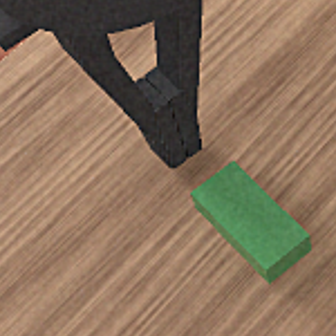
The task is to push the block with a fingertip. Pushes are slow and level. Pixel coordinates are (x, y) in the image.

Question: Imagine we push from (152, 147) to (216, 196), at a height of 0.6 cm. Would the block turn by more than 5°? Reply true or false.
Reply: false
